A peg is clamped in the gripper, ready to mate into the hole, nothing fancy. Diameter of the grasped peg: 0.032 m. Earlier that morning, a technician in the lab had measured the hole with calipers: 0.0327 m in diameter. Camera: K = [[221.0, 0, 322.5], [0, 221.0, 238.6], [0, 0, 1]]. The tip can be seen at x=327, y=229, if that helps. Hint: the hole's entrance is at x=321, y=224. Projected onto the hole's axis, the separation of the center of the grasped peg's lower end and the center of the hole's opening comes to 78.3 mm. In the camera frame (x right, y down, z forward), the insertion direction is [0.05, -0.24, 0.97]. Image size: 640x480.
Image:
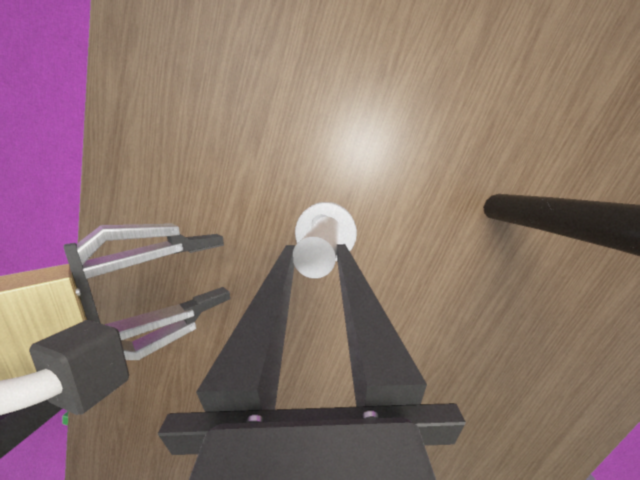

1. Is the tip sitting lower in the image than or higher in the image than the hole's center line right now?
higher
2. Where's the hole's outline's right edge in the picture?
x=332, y=224
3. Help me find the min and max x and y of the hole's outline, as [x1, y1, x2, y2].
[311, 214, 332, 234]
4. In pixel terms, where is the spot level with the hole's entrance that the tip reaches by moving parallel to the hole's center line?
x=329, y=219
